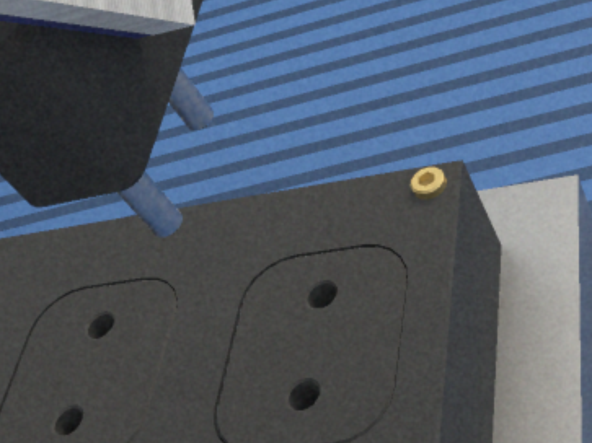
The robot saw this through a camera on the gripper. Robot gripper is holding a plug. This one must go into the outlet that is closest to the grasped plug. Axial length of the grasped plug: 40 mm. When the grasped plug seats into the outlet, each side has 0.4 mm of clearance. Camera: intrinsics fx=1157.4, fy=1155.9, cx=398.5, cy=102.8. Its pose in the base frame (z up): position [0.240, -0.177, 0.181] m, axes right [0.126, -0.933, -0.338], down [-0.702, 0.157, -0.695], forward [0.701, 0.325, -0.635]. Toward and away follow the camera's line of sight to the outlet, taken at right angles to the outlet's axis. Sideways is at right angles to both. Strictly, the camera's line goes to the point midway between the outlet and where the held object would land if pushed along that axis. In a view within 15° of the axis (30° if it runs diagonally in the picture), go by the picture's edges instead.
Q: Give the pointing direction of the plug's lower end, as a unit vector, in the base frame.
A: [0.03, -0.05, -1.00]
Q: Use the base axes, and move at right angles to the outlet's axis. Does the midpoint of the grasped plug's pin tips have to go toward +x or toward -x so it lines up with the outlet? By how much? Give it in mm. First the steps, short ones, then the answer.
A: Move to the right ≈ 0.9 mm, along [0.62, -0.79, 0.00]
Move away from the viewer ≈ -0.8 mm, along [0.79, 0.62, 0.00]
x: 0.9 × 0.62 + -0.8 × 0.79 = -0.1 mm
Final answer: -x, 0.1 mm
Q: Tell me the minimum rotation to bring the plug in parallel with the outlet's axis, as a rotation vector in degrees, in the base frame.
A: [3, 2, 0]
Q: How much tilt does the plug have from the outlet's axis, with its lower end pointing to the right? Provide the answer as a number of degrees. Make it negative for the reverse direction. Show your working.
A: Lower end at (186, 171)
20 mm back along its center line: (106, 73)
If it were straight, that would be at (115, 67)
The difference has a component of 10.1 px to the left
At about 8.02 px/mm, that's 10.1 / 8.02 = 1.3 mm
Its rear end leans asin(1.3 / 20) = 4° that way, so its lower end points to the right
Final answer: 4
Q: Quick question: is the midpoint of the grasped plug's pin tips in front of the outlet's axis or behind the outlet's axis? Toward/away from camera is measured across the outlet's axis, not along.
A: behind
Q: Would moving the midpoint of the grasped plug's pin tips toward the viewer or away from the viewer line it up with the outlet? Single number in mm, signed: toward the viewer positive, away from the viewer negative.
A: 0.8
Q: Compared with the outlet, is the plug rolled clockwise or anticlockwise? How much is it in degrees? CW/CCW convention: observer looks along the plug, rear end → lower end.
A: clockwise, 1 deg
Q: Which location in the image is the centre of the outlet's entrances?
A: (312, 342)
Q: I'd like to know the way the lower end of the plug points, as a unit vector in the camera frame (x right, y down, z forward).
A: [0.39, 0.66, 0.64]
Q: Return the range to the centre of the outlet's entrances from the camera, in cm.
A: 19.0 cm
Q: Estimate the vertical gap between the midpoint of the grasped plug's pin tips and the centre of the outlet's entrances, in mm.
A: 42.1 mm
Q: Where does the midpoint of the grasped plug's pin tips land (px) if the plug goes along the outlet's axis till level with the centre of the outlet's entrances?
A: (305, 343)
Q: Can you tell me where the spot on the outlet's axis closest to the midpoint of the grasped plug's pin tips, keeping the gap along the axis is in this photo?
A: (194, 170)
